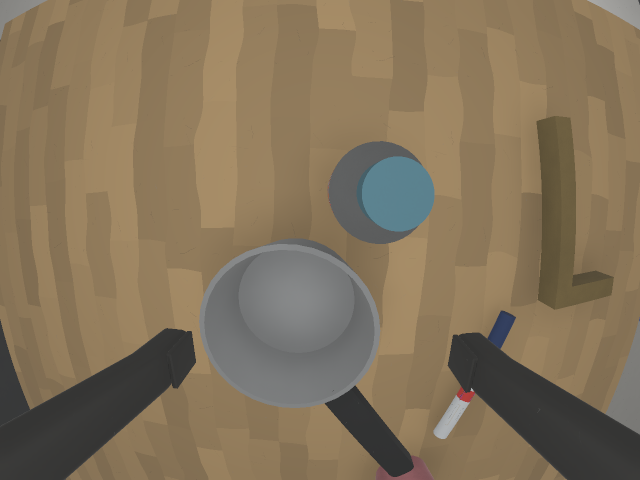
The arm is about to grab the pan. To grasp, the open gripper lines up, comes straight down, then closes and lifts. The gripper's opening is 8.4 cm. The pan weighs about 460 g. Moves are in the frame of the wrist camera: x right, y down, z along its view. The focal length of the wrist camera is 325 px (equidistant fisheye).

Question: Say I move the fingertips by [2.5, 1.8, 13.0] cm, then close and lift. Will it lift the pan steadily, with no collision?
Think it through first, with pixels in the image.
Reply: Open fingertips: [297, 314] and [412, 314]
Their height above the table: 3.2 cm
Way in: clear.
The fingers overlap it by 3.5 cm from their tips.
Width at the pads: 0.6 cm
Once gripped, the pads press on it about 5° from head-on.
Weight: about 460 g
Center of mass: [298, 320], 5.0 cm horizontally from the middle of where it's gripped
The pads can hold that.
Answer: Yes.

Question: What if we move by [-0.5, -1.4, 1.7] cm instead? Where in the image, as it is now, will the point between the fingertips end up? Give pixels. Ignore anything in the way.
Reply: [307, 301]

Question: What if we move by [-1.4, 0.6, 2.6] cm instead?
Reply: [287, 344]

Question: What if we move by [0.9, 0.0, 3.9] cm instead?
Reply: [342, 323]

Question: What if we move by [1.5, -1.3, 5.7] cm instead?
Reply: [351, 287]
